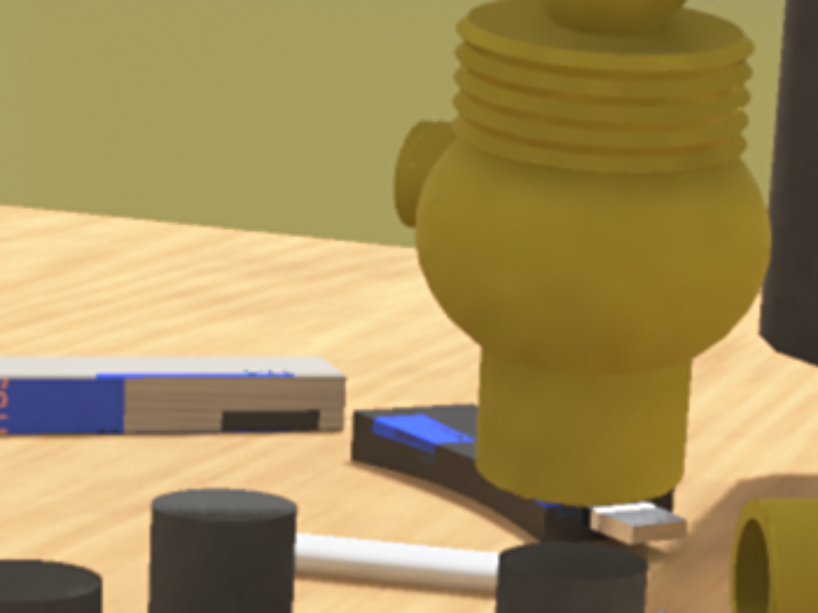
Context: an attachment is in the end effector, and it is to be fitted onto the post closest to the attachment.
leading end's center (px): (579, 467)
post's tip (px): (573, 560)
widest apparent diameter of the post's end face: 151 px
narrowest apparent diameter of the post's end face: 37 px
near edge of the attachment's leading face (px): (577, 507)
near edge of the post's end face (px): (571, 579)
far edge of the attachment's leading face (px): (582, 431)
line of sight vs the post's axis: 76°
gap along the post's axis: 11.2 mm
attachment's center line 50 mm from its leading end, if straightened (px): (606, 36)
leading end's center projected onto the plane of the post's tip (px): (574, 560)
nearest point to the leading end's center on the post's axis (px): (578, 467)

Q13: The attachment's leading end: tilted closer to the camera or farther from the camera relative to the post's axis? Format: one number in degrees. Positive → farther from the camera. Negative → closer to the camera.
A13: +9
